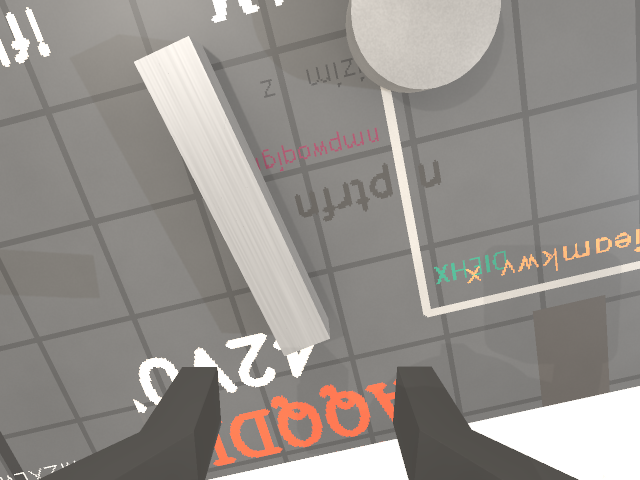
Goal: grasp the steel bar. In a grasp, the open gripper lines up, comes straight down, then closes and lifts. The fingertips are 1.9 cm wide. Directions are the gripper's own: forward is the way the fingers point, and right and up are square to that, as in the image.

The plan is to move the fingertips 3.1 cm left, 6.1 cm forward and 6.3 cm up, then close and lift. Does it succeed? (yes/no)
yes

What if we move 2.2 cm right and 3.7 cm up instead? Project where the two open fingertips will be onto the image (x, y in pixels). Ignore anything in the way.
(296, 271) and (487, 272)

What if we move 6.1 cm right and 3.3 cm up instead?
(450, 287) and (635, 288)

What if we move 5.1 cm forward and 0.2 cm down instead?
(246, 316) and (369, 316)

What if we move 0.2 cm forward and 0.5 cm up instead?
(220, 376) and (394, 375)

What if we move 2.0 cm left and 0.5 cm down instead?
(150, 412) and (325, 411)

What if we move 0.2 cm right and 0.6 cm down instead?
(227, 414) and (400, 413)
